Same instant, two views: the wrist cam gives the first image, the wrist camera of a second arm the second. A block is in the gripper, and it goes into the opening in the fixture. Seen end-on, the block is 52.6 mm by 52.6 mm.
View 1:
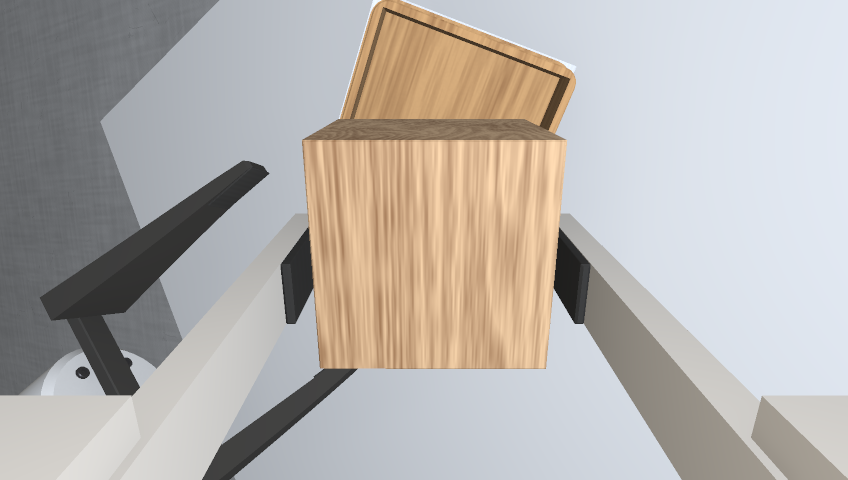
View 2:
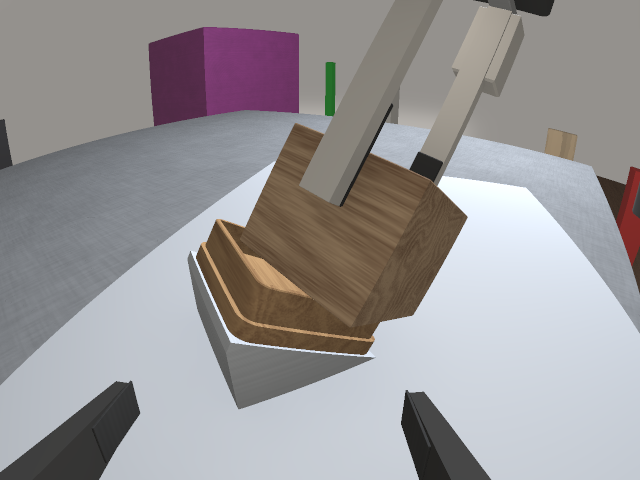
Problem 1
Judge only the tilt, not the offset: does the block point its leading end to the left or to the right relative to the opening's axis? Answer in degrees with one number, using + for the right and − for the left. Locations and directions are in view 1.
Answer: 0.0
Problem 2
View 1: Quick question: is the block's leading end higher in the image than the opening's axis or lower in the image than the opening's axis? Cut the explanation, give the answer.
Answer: lower
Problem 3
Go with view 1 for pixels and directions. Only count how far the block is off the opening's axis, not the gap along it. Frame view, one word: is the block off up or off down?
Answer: down
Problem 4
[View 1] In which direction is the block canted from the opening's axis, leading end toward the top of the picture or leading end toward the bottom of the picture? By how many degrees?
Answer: 0.0°
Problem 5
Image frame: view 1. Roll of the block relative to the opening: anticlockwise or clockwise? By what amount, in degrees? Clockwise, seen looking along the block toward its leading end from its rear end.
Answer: 19.4° anticlockwise
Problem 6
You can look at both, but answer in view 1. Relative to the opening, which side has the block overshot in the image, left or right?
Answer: Left
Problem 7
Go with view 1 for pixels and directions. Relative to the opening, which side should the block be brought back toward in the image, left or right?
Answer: Right
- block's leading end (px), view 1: (431, 208)
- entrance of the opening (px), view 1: (444, 139)
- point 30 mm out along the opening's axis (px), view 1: (448, 156)
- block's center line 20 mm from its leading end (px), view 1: (431, 228)
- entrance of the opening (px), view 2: (298, 263)
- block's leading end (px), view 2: (332, 281)
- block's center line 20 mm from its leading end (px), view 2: (357, 233)
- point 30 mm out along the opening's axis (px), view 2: (331, 198)
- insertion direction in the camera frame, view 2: [-0.44, 0.87, 0.20]
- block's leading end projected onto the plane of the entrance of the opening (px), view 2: (327, 289)
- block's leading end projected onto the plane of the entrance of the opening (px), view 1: (430, 205)
